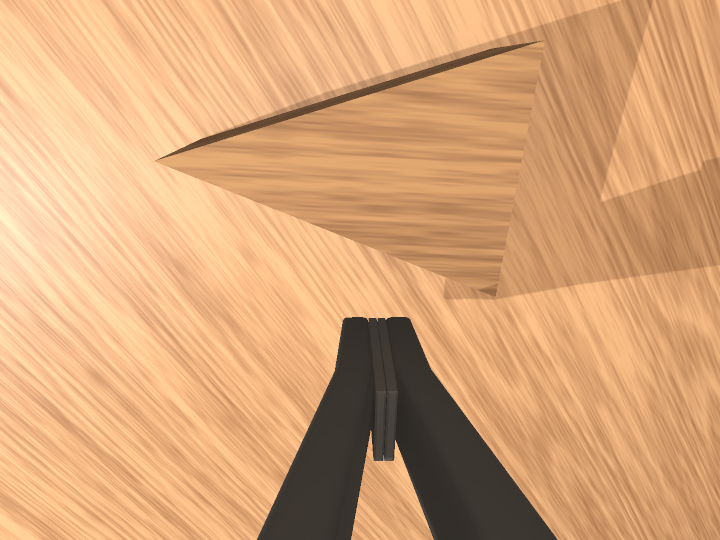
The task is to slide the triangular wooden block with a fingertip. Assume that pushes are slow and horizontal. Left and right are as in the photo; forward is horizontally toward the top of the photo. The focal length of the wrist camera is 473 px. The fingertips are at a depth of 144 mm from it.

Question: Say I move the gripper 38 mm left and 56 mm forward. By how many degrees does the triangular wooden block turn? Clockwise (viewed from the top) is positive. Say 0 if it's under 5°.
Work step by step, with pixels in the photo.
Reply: The push goes from (375, 347) to (230, 161).
In the photo, it goes mostly up.
The center of mass is at (391, 160). Projected to the push's height, it's at (397, 171).
The push's line passes left of the center of mass.
Pushing up, left of the center of mass, turns it clockwise.
Answer: 20
